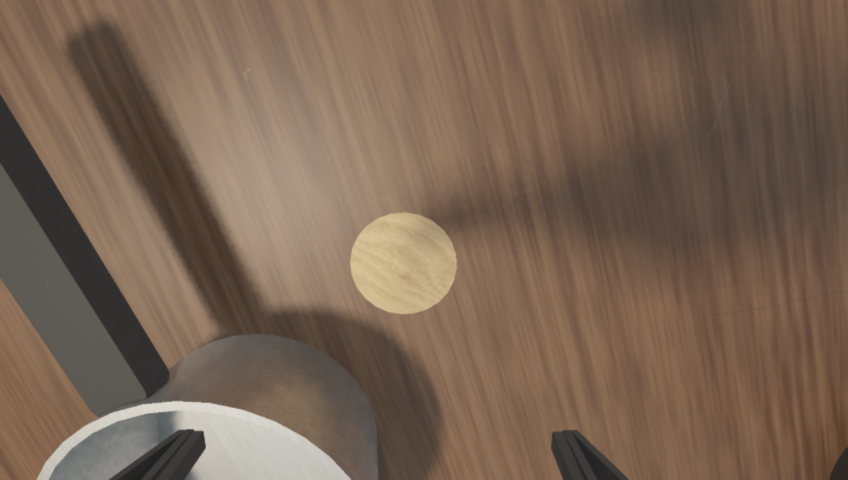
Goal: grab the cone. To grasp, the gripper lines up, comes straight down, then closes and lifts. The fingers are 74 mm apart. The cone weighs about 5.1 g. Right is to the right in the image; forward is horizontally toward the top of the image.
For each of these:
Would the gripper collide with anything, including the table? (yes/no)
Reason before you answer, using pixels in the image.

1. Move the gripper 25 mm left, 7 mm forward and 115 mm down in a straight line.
Path of the gripper's tip: (378, 438) to (350, 255)
Height above the table: 113 mm to -2 mm
After 111 mm, a finger hits the cone at (433, 264).
Answer: yes
